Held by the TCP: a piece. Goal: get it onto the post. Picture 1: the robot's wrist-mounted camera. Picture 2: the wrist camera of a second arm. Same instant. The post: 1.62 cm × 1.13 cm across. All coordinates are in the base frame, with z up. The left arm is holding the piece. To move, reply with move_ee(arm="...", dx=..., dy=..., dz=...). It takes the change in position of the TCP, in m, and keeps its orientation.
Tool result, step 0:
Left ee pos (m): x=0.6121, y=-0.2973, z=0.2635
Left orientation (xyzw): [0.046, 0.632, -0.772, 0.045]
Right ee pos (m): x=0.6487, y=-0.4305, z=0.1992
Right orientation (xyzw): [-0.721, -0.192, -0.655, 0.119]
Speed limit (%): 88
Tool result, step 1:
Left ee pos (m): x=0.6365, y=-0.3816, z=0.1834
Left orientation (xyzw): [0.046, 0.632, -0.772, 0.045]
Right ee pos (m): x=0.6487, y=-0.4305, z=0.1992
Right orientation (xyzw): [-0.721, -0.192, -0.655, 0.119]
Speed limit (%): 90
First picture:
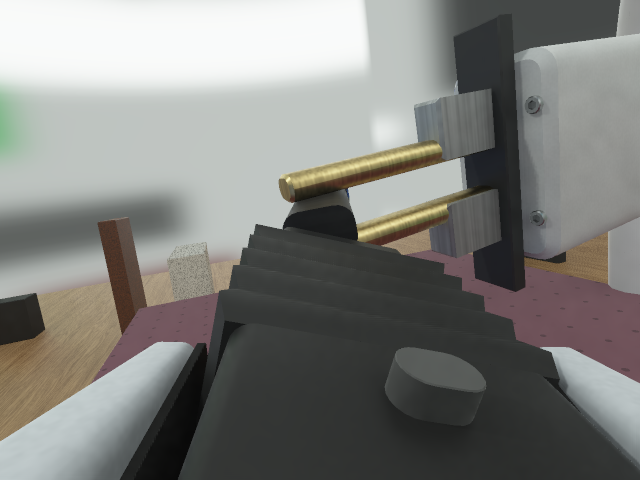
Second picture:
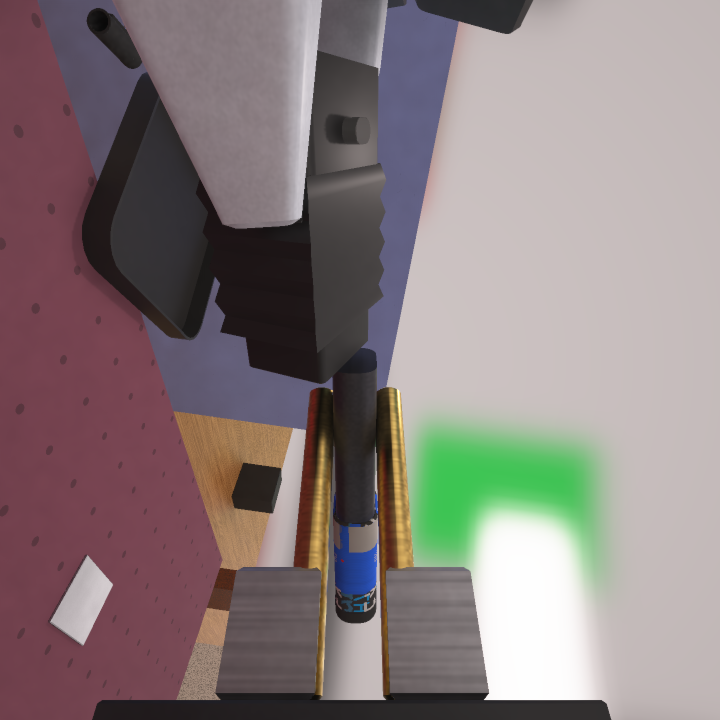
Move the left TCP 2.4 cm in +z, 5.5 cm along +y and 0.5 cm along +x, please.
move_ee(arm="left", dx=0.0050, dy=0.0550, dz=0.0240)
